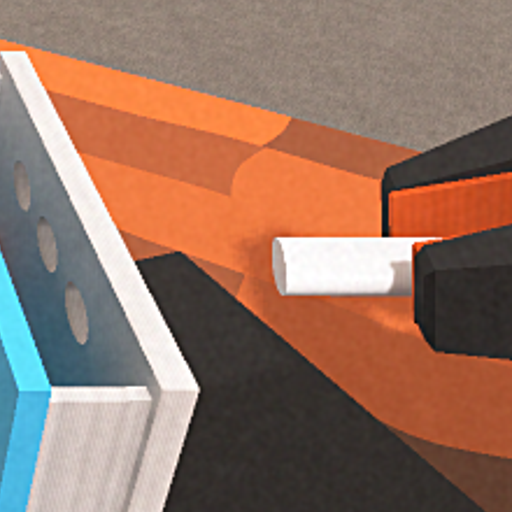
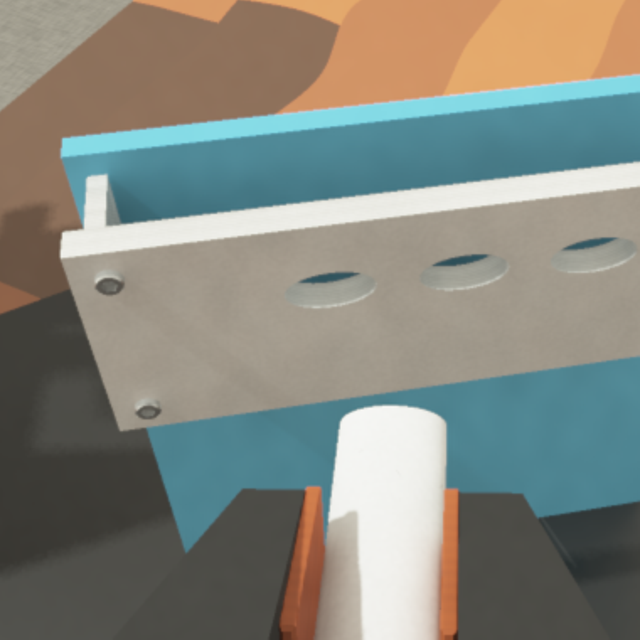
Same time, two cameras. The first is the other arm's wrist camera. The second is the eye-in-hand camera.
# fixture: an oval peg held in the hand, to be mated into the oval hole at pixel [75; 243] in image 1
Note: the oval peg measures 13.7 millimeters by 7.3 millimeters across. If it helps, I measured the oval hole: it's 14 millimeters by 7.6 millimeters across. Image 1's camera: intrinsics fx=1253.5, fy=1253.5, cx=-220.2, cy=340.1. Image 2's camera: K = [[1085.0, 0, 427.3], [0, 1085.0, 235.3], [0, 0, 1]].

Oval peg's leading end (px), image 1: (279, 266)
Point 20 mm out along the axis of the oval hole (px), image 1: (185, 243)
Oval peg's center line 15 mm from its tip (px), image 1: (374, 266)
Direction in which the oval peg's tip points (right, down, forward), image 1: [-0.99, -0.01, 0.16]
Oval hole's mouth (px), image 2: (464, 272)
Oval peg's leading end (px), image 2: (393, 425)
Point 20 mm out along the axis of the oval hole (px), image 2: (493, 375)
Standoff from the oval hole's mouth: 30 mm
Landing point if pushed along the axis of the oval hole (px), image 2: (362, 261)
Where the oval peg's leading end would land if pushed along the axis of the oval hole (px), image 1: (104, 267)

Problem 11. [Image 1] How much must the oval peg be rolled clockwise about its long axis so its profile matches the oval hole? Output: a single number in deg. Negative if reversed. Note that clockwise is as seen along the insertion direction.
0

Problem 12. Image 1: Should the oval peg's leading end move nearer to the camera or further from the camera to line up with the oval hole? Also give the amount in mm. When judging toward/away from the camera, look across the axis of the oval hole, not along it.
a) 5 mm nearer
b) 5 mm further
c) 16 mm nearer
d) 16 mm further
d

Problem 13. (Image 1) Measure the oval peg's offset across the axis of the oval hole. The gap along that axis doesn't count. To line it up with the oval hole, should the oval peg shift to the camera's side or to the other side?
the other side

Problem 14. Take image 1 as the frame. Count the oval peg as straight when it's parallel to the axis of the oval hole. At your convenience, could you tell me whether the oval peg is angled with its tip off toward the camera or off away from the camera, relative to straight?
Away

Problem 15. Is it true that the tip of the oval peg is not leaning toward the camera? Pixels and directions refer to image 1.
Yes
